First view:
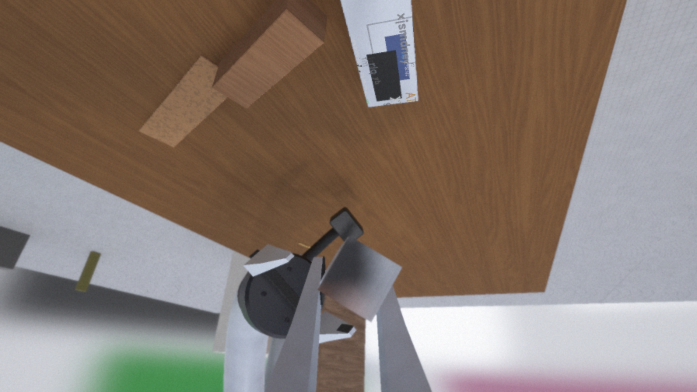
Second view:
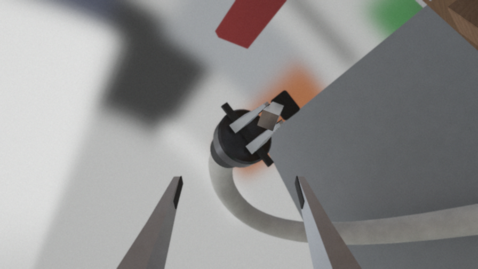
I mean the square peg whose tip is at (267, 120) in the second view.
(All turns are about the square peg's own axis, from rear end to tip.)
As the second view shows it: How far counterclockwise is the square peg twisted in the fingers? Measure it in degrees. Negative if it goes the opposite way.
31
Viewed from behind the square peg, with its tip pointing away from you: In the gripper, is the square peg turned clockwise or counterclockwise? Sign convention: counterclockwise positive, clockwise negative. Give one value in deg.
-31
